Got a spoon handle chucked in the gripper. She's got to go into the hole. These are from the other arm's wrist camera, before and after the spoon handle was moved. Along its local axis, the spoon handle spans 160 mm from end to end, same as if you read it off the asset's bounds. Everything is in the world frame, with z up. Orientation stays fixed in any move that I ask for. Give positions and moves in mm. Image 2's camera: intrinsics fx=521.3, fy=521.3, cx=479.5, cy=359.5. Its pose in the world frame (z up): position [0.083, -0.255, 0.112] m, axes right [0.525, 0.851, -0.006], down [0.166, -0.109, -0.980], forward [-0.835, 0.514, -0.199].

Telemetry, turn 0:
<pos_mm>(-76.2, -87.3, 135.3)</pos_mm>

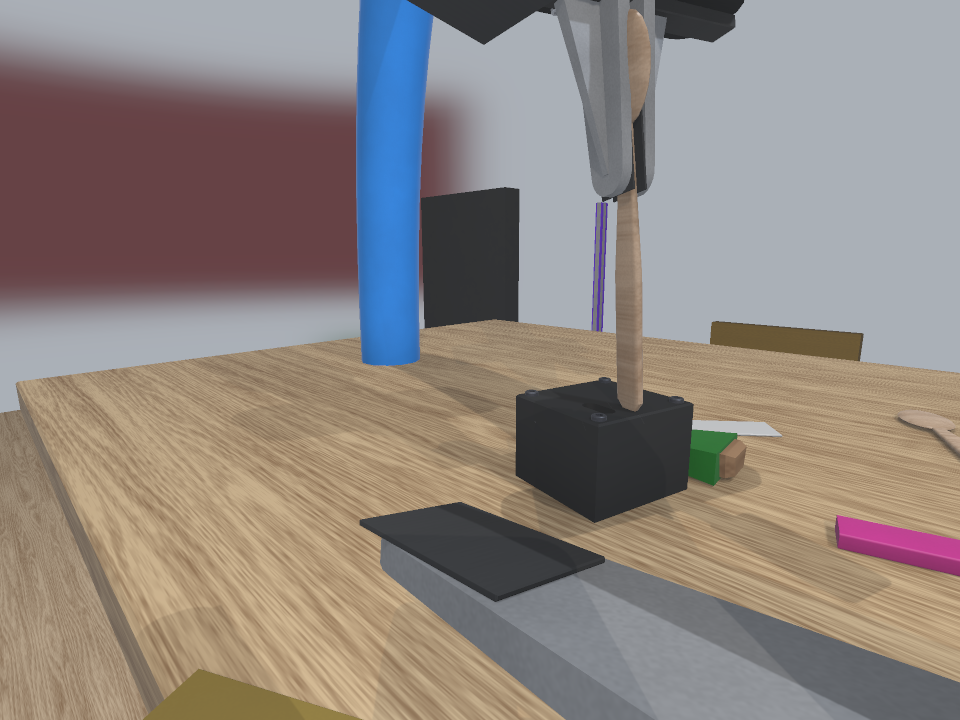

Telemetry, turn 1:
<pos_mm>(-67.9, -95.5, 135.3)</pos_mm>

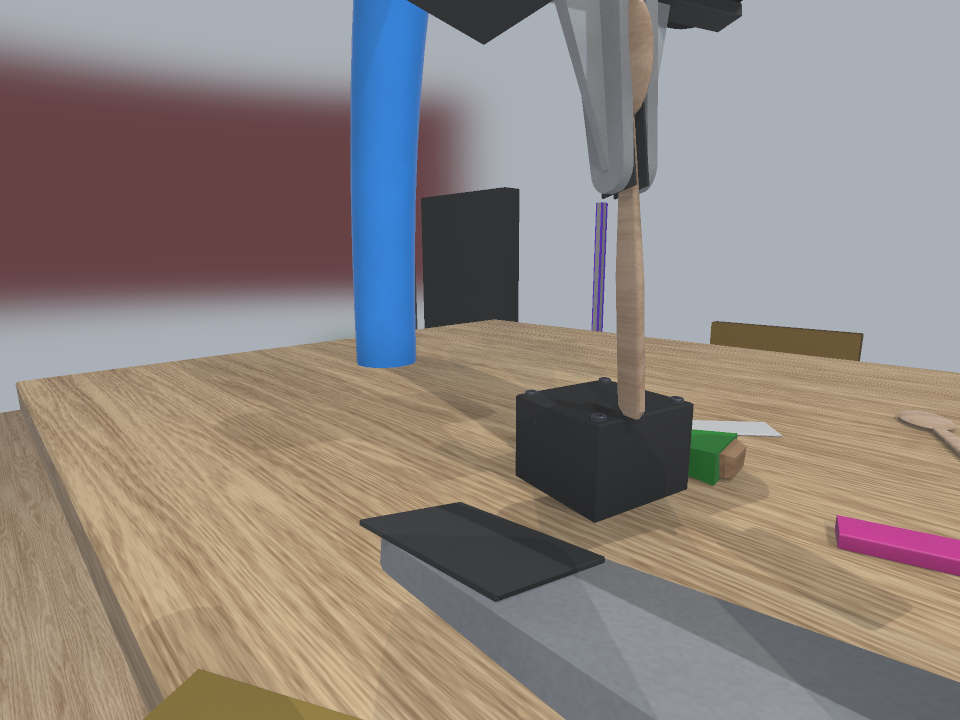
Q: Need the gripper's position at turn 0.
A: (-76.2, -87.3, 135.3)
